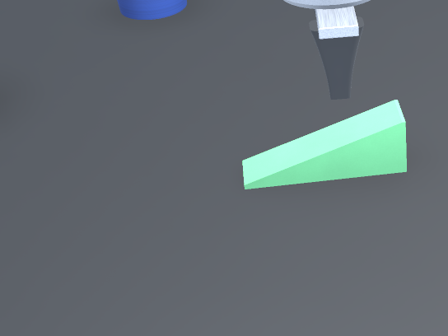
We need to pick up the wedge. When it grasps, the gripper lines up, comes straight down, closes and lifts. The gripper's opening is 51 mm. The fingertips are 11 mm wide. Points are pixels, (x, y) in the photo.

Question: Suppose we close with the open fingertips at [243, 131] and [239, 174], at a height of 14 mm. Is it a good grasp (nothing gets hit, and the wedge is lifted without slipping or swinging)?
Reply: No
